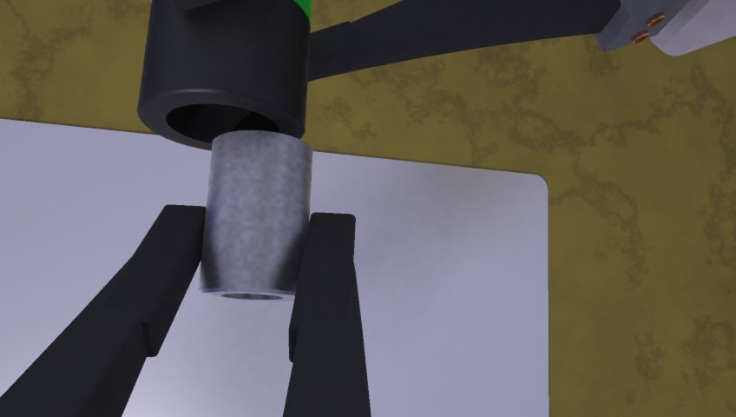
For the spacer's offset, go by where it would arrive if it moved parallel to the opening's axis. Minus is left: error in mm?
7.9 mm
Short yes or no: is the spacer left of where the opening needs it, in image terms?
No
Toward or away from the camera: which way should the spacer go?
Toward the camera
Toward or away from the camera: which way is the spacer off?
Away from the camera
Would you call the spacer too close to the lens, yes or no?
No
